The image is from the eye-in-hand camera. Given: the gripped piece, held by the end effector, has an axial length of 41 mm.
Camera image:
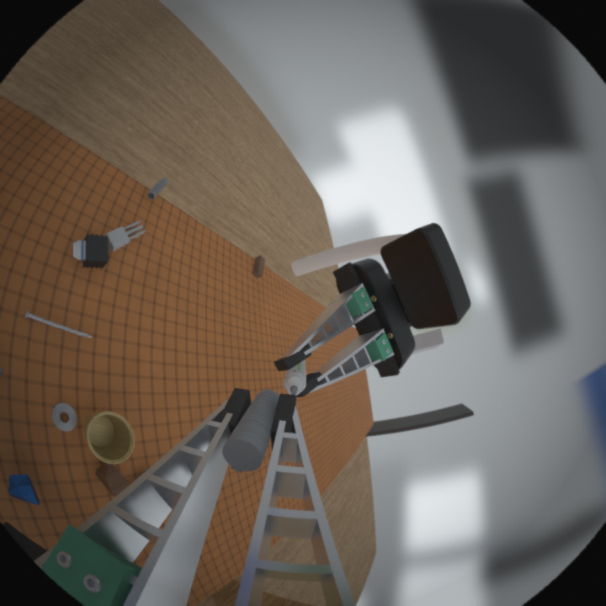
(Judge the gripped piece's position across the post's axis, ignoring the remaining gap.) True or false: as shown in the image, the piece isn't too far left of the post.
False
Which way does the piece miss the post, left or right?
left
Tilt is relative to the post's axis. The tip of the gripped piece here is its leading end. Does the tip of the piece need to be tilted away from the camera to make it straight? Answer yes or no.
yes
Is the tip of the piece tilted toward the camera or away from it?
toward
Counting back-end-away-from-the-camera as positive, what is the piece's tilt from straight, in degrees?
2 degrees
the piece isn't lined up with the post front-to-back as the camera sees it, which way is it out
back, away from the camera
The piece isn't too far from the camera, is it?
Yes, it is.
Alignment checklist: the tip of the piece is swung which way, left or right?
right
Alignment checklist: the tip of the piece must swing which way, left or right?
left
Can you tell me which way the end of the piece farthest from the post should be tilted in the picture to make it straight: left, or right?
Right
